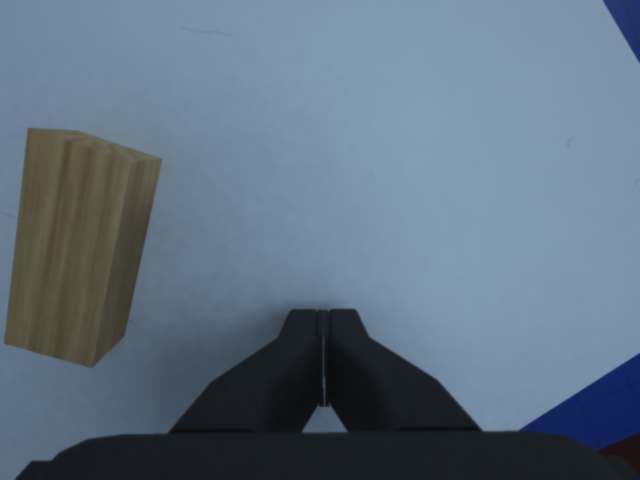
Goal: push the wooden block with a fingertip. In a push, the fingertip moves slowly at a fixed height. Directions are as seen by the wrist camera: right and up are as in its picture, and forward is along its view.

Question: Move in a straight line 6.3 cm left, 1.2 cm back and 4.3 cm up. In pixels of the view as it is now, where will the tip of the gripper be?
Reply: (104, 206)

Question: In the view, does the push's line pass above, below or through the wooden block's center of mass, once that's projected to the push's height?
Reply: Above it

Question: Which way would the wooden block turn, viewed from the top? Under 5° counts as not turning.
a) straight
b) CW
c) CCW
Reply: c

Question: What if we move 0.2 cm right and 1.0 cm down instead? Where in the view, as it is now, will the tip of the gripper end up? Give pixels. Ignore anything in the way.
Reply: (329, 374)

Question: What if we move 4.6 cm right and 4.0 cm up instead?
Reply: (467, 219)

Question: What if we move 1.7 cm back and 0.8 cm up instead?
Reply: (324, 332)

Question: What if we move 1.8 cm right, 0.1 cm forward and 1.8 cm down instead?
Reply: (378, 398)
